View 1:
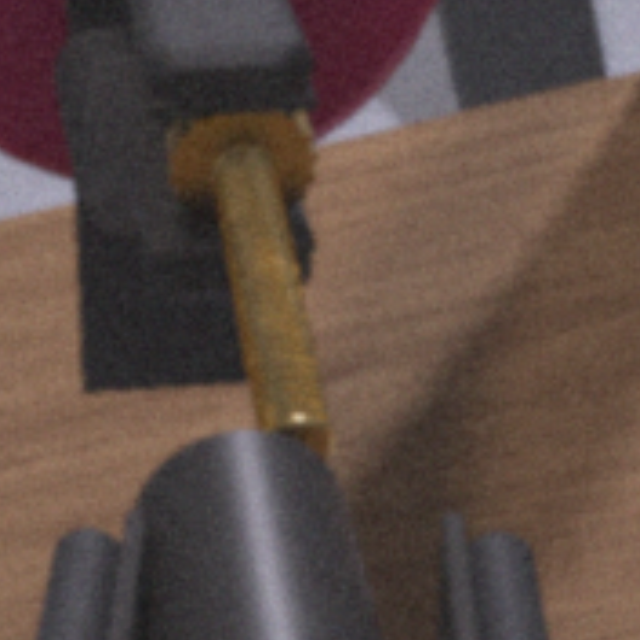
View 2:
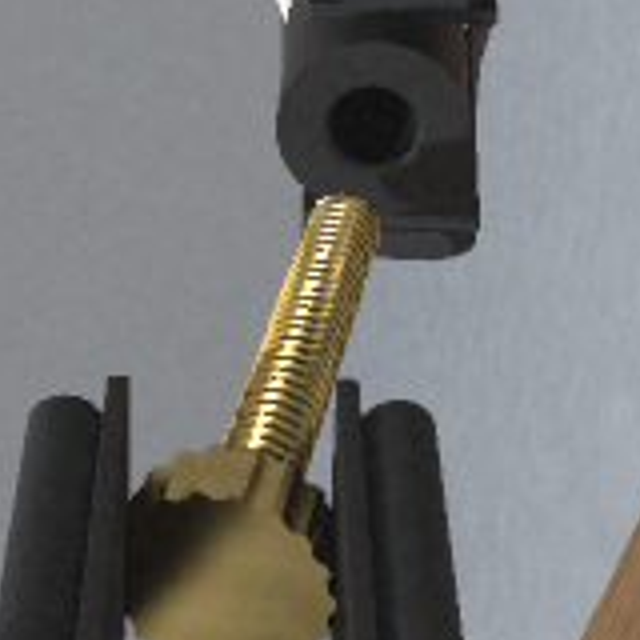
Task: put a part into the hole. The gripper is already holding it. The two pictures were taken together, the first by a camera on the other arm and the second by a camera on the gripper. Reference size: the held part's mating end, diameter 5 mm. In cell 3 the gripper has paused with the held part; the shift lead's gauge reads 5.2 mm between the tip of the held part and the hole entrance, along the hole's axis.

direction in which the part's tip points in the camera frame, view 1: [0.13, 0.51, -0.85]
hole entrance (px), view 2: [373, 129]
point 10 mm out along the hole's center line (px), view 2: [371, 204]
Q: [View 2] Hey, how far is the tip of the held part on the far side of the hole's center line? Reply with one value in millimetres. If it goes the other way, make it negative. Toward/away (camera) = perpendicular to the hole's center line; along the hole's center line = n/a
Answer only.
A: 4.4
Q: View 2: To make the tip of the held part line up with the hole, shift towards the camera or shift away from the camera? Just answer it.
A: towards
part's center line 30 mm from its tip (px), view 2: [248, 507]
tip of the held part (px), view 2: [346, 223]
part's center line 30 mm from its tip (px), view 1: [247, 187]
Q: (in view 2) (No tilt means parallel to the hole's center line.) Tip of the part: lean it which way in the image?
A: Left
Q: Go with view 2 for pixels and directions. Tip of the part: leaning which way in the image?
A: Right
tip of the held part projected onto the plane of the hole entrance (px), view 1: [309, 495]
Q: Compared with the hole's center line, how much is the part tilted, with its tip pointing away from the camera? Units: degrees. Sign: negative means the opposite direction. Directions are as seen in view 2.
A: 0.2
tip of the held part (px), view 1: [298, 448]
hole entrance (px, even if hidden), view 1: [239, 522]
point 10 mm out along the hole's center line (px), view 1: [223, 432]
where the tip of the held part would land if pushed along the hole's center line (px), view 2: [347, 183]
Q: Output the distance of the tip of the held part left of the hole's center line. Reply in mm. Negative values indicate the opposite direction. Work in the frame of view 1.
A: -4.6
